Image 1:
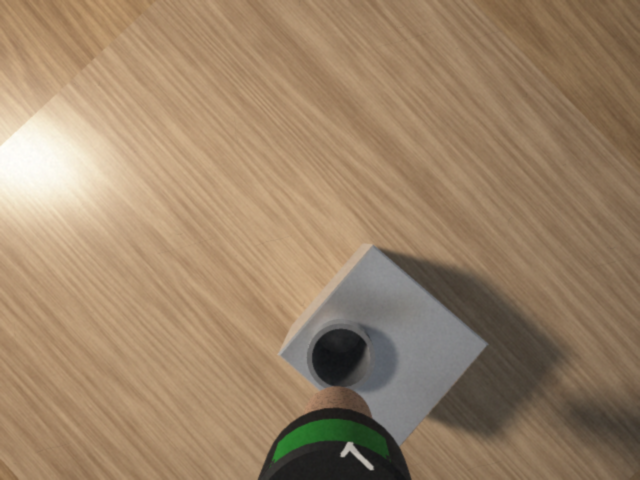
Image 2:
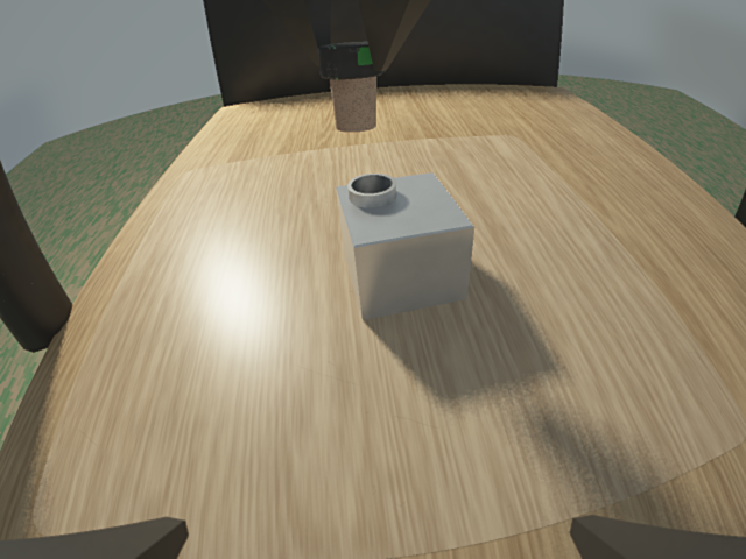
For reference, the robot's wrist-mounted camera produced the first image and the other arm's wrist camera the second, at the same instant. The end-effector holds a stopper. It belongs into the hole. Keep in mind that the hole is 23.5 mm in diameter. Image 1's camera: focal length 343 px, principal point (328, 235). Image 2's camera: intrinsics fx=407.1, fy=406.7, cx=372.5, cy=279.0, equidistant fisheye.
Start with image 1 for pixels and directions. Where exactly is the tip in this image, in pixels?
(337, 422)
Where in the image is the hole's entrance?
(341, 357)
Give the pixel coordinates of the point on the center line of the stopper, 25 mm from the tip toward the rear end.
(335, 474)
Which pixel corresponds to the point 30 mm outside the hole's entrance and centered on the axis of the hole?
(343, 390)
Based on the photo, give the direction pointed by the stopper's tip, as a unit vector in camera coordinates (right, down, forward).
[0.04, 0.08, 1.00]
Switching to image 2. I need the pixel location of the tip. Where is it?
(356, 126)
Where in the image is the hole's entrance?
(371, 183)
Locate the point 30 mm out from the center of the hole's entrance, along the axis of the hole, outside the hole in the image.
(367, 134)
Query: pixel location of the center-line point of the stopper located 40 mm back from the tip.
(351, 50)
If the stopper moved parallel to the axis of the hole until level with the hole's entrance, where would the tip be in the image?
(361, 187)
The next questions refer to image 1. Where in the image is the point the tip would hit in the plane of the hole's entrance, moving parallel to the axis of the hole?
(336, 374)
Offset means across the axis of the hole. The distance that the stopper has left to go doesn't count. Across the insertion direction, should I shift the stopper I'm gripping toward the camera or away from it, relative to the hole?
I should shift it toward the camera.
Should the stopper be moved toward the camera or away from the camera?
toward the camera
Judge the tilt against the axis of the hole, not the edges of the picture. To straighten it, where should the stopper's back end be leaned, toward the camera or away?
It should be leaned away from the camera.
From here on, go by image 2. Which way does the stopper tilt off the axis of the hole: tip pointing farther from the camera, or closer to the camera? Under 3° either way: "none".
Closer
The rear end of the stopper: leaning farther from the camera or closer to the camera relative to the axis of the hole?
Farther
